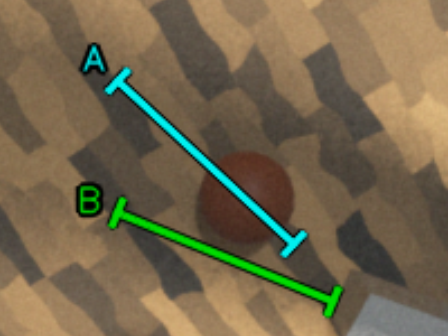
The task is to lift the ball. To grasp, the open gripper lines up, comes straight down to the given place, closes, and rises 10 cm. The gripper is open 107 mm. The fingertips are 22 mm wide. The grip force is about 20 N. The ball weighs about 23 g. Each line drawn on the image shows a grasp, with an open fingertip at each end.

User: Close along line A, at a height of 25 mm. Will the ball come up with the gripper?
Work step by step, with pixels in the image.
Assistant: Open fingertips: (117, 81) and (293, 244)
Way in: clear.
The fingers overlap it by 17 mm from their tips.
Width at the pads: 40 mm
Once gripped, the pads press on it about 10° from head-on.
Weight: about 23 g
Center of mass: (246, 197), 1 mm horizontally from the middle of where it's gripped
The pads can hold that.
Answer: Yes
